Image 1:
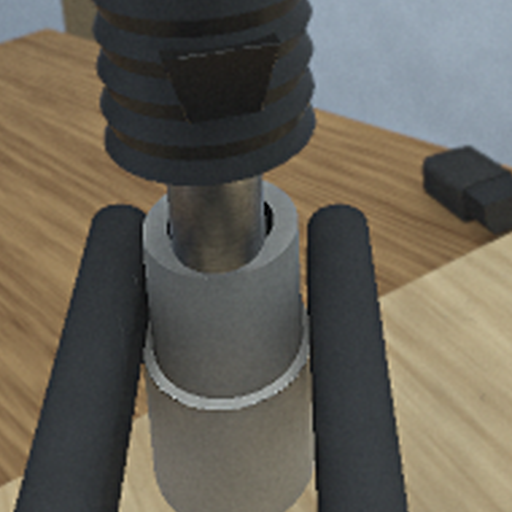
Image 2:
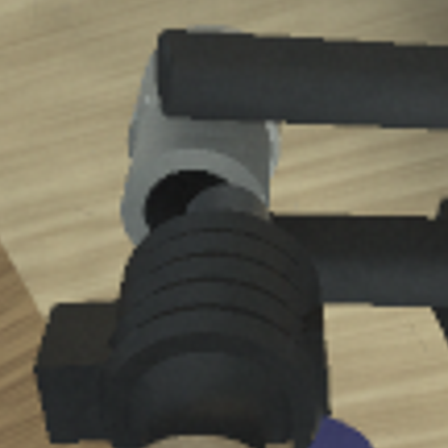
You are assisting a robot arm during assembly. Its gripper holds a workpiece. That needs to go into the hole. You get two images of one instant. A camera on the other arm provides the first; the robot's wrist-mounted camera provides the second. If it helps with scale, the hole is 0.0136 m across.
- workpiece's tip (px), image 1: (218, 241)
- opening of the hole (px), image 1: (220, 221)
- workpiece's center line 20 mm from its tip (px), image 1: (209, 105)
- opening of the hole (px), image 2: (194, 212)
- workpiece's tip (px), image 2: (228, 219)
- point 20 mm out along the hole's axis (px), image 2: (181, 299)
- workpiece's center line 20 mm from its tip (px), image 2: (219, 307)
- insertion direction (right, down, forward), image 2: [0.01, -0.38, 0.93]
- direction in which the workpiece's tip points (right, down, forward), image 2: [0.01, -0.38, 0.93]
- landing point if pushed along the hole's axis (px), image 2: (228, 216)
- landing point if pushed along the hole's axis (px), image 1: (219, 246)

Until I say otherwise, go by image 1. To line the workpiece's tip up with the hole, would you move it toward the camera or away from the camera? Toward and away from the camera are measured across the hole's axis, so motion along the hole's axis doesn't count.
away

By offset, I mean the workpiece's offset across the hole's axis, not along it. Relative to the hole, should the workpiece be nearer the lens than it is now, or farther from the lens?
Farther
